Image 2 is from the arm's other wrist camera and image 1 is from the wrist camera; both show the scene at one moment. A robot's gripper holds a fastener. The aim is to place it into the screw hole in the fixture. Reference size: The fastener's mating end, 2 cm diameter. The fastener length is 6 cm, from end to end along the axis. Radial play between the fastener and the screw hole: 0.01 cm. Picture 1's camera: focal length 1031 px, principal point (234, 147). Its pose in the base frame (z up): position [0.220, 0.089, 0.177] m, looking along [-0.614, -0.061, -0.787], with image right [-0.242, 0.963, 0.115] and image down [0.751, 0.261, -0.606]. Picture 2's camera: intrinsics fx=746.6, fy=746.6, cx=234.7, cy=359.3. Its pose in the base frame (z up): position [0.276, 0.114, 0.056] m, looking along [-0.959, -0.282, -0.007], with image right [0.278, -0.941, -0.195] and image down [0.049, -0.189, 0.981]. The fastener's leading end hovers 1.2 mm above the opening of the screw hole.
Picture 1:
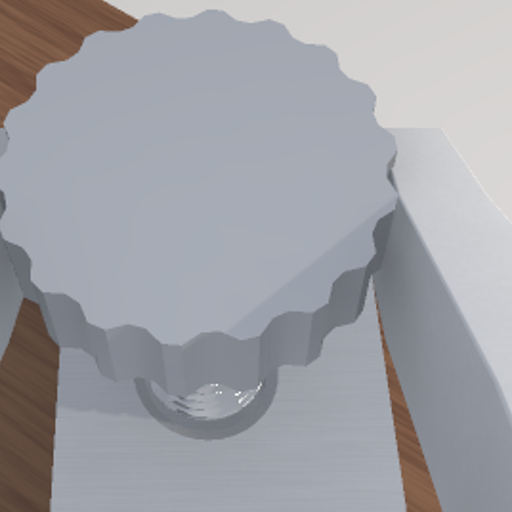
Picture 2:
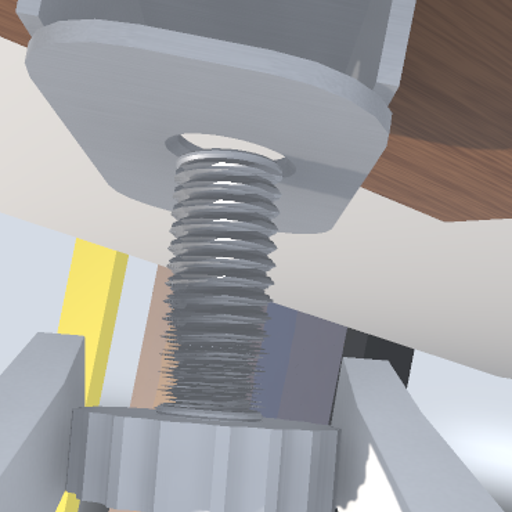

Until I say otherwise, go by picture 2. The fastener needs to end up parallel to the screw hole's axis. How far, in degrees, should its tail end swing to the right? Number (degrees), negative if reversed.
-7

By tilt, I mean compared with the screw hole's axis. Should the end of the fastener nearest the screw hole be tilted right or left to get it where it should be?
right

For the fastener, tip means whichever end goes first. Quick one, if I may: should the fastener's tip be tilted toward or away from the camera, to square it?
Toward

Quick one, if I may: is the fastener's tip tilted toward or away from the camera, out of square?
Away
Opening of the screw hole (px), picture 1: (206, 369)
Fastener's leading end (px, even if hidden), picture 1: (206, 366)
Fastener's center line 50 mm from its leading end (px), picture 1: (198, 202)
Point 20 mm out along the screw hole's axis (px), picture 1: (218, 311)
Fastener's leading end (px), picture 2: (229, 164)
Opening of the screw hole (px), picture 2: (230, 158)
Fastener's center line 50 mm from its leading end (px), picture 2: (206, 440)
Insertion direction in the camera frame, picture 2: [0.19, -0.98, 0.01]
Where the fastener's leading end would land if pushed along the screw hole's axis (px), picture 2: (230, 158)
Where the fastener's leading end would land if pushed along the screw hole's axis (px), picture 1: (206, 369)
